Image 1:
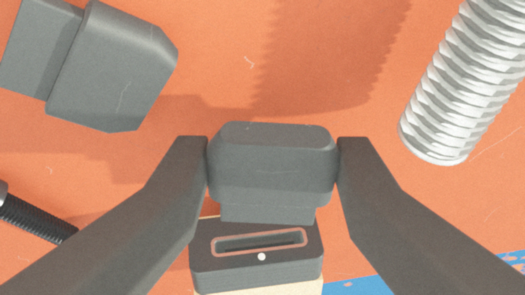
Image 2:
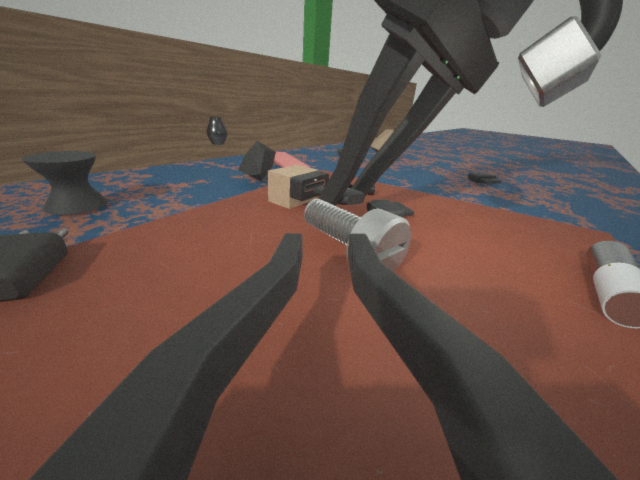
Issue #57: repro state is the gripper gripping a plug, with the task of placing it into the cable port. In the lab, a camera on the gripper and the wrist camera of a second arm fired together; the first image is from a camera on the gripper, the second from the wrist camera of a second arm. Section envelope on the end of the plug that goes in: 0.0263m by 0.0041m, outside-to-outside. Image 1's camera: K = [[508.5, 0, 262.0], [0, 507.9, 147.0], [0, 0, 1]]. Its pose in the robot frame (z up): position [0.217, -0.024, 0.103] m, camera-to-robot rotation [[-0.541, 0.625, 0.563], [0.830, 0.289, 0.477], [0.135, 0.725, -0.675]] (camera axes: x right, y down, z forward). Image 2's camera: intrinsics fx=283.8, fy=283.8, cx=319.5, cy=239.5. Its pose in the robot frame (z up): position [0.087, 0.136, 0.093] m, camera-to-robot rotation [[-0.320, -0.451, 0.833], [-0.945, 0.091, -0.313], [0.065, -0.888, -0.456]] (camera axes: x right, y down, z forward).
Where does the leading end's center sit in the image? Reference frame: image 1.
(266, 218)
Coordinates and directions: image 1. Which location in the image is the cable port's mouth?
(259, 241)
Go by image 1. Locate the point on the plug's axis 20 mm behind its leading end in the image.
(271, 172)
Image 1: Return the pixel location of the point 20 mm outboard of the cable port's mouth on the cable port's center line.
(258, 201)
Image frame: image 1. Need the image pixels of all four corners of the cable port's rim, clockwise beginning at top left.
(214, 240), (301, 230), (304, 243), (215, 254)
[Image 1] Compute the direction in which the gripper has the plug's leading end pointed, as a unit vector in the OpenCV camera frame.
[-0.05, 0.68, 0.73]
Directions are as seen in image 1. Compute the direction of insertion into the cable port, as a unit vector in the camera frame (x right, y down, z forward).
[0.01, 0.68, 0.73]
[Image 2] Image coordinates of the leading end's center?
(324, 189)
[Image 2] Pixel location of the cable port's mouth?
(314, 185)
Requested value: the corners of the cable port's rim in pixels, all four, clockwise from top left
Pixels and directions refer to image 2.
(305, 185), (324, 180), (323, 185), (305, 191)
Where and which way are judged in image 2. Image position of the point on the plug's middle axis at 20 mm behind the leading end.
(342, 195)
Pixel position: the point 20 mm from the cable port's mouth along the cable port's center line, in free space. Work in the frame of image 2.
(333, 190)
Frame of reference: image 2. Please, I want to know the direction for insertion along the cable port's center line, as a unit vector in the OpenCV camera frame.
[-0.79, -0.33, 0.52]
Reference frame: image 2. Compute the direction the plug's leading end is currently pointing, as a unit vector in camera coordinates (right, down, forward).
[-0.75, -0.34, 0.57]
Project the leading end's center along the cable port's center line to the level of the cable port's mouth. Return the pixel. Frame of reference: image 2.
(313, 186)
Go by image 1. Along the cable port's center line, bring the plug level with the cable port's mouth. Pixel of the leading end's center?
(267, 241)
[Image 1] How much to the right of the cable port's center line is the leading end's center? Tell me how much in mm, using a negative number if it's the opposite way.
+2.4
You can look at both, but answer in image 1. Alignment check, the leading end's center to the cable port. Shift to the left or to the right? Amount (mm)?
2.4 mm left
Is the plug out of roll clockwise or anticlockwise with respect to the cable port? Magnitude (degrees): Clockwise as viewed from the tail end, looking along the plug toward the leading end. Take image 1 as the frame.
9° clockwise
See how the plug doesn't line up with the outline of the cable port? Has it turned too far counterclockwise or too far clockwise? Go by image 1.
clockwise
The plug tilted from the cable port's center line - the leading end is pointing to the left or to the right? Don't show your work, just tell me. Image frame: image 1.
left
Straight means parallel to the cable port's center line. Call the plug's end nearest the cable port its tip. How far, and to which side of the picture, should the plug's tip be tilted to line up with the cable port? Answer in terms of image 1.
4° to the right
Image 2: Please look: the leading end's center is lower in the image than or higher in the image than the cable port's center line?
lower
